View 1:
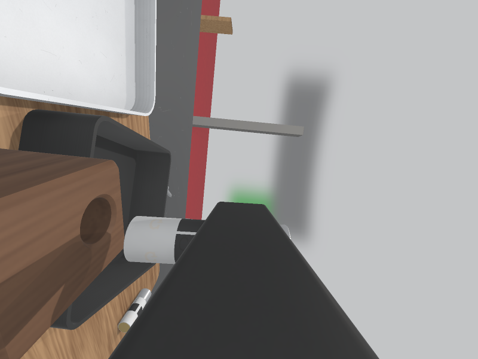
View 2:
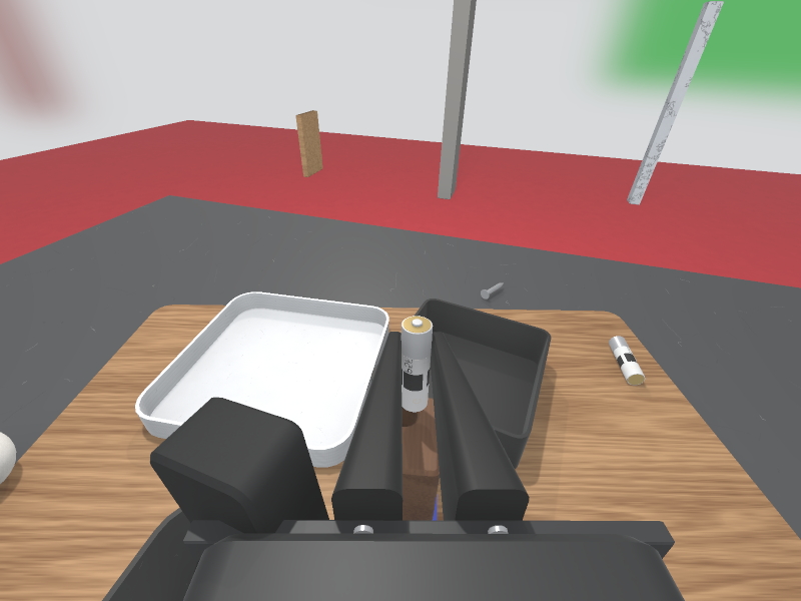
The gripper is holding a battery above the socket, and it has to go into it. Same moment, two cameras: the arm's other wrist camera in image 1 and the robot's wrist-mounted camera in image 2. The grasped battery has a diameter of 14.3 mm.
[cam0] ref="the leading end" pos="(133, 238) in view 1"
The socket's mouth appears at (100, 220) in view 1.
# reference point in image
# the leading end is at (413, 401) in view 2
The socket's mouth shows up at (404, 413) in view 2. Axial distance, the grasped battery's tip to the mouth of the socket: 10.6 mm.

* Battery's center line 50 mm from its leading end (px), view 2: (417, 324)
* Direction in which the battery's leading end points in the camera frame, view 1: [-1.00, -0.07, -0.03]
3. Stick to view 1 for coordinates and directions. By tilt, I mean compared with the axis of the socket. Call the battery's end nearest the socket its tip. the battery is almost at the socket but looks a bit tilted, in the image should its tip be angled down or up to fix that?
its tip should be angled up.
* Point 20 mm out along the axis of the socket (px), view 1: (161, 227)
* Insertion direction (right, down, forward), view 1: [-0.99, -0.10, 0.03]
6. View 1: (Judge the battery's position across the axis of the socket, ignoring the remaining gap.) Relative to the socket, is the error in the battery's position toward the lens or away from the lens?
Away from the lens
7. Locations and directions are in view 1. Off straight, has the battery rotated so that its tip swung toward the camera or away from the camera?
Toward the camera
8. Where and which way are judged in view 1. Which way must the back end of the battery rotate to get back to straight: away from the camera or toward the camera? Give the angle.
Toward the camera, 2.5°
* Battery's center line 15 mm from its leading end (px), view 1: (179, 240)
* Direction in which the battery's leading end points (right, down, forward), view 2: [-0.01, 0.85, 0.52]
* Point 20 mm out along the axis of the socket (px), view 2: (405, 388)
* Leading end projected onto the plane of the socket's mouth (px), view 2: (413, 414)
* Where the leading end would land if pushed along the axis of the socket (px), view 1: (101, 234)
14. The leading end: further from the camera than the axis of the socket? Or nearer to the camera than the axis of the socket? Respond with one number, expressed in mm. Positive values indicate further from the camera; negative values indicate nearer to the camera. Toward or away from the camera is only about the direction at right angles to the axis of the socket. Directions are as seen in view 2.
0
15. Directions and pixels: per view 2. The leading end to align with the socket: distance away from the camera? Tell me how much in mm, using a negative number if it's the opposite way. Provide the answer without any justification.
0
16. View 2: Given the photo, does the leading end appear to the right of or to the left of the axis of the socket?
Right
